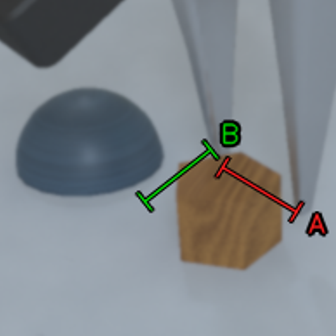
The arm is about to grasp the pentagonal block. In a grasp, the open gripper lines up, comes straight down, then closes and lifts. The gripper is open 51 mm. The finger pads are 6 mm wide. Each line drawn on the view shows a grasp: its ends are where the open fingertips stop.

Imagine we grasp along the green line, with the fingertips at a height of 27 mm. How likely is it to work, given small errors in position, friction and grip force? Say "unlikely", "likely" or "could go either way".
unlikely
